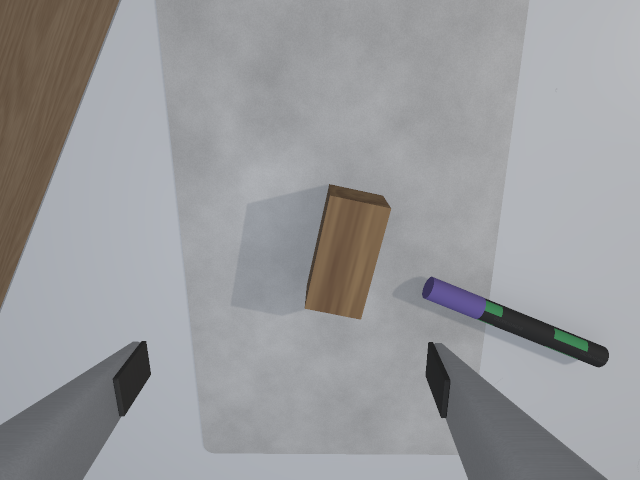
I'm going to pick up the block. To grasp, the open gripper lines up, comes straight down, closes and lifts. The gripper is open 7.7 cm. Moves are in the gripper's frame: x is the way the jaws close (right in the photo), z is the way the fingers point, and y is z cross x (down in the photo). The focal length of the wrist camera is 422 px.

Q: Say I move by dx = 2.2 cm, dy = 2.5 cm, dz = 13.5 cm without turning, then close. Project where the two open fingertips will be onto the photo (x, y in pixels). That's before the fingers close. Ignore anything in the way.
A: (279, 264) and (408, 265)

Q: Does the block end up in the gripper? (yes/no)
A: no

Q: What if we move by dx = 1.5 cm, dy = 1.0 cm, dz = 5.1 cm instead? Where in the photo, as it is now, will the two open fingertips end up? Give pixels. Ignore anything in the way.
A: (240, 306) and (433, 307)

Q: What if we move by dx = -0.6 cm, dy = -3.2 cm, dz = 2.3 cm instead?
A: (145, 224) and (397, 224)

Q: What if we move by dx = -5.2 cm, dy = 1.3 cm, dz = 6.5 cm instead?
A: (93, 297) and (269, 297)

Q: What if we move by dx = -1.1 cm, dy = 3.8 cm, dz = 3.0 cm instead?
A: (165, 398) and (370, 399)

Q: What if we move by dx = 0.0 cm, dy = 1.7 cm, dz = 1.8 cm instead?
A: (176, 372) and (410, 373)

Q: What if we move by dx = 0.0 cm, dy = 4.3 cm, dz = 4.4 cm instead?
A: (204, 388) and (393, 389)

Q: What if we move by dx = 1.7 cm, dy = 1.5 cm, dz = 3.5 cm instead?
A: (236, 338) and (447, 339)
